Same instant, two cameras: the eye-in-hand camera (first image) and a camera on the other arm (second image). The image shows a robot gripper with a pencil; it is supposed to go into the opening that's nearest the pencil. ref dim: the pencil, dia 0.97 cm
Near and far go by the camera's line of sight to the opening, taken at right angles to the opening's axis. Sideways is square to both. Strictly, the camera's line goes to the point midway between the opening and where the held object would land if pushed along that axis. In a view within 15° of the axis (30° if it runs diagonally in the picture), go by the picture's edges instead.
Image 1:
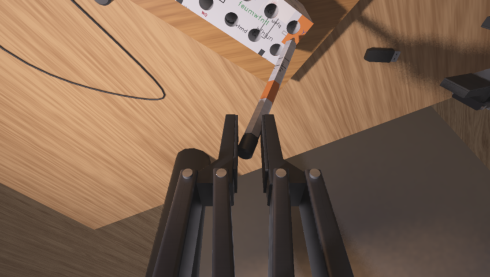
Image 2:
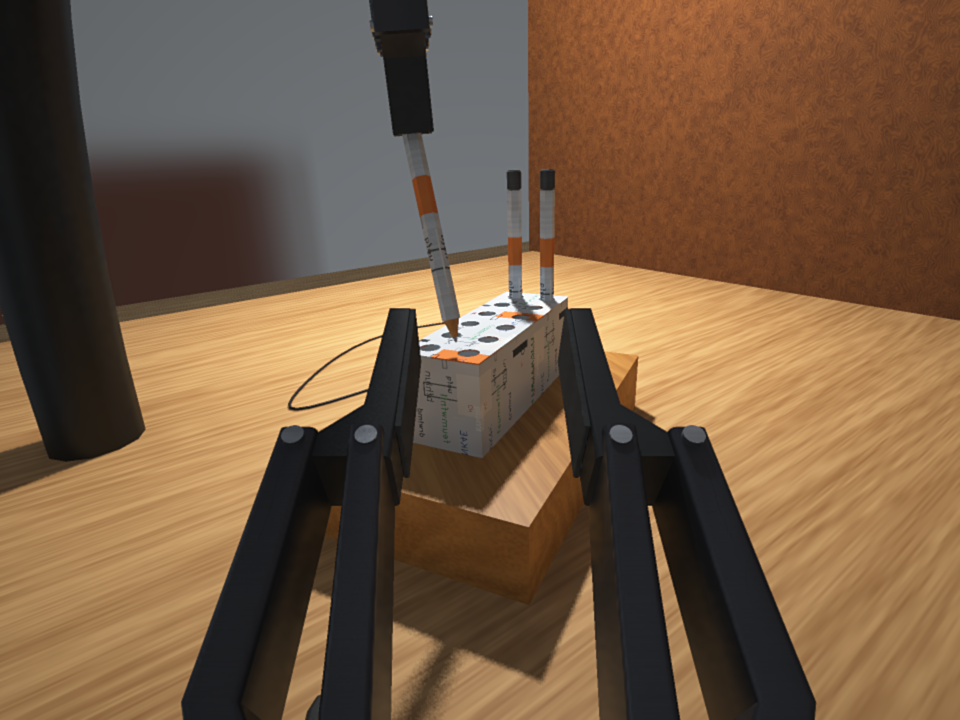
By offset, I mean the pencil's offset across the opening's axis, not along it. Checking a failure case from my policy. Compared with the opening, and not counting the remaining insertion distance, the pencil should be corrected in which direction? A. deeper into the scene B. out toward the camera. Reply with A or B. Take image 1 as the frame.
B
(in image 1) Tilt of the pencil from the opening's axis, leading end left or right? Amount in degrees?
21° right
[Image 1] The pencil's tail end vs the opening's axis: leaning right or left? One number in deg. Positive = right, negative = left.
-21
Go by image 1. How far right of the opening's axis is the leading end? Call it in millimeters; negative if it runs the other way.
-3
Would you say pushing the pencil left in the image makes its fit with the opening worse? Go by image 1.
Yes
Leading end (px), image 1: (293, 37)
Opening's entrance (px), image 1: (293, 27)
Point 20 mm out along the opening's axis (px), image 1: (296, 36)
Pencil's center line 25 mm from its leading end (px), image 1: (287, 53)
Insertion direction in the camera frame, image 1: [0.00, -0.68, 0.73]
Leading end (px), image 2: (456, 342)
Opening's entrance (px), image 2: (468, 352)
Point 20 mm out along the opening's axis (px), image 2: (467, 316)
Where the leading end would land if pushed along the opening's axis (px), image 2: (456, 354)
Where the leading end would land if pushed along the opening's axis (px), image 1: (292, 34)
